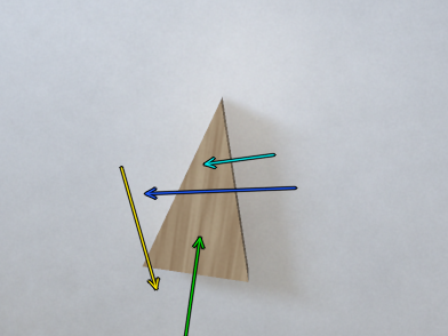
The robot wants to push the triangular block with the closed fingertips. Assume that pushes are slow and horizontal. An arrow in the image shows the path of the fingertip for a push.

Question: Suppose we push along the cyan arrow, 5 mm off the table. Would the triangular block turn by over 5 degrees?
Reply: Yes
